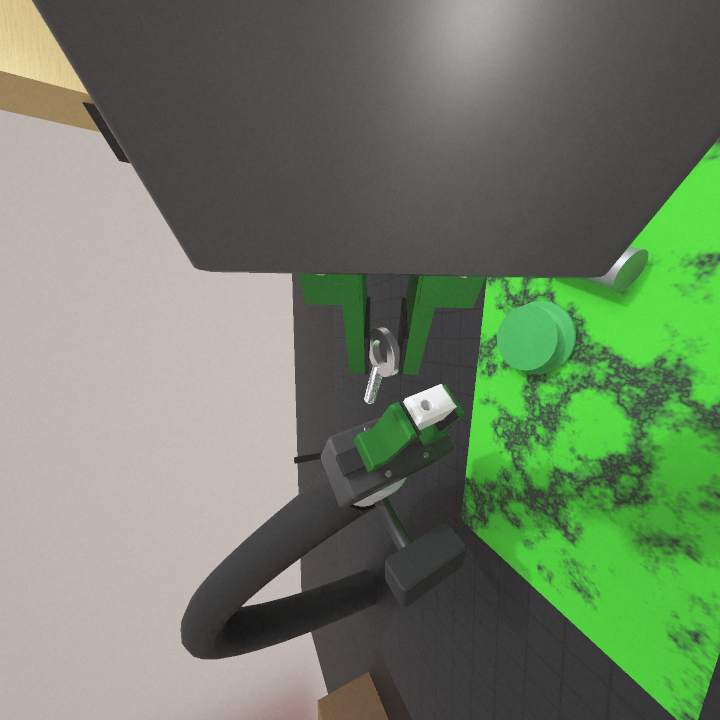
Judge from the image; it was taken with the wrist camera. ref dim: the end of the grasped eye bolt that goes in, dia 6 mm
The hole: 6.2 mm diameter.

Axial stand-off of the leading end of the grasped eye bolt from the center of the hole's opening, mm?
2.9 mm
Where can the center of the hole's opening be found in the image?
(426, 404)
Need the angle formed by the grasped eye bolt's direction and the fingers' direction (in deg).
13
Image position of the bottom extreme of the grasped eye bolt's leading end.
(369, 404)
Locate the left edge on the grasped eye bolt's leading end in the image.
(364, 399)
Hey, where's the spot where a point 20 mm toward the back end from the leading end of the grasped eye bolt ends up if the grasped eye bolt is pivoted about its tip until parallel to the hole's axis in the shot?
(377, 382)
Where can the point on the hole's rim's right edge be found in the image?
(432, 405)
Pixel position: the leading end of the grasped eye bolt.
(369, 399)
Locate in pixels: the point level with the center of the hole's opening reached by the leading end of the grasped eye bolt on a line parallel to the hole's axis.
(368, 401)
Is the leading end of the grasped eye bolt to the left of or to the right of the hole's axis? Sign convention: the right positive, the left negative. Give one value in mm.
-33.1
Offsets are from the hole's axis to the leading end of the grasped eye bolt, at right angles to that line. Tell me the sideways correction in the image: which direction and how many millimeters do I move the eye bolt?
Right, 33.1 mm
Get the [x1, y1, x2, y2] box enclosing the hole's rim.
[421, 399, 432, 409]
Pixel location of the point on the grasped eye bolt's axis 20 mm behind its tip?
(376, 375)
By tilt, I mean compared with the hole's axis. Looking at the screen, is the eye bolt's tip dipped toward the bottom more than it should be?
Yes
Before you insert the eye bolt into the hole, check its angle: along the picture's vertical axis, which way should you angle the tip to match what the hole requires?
Up
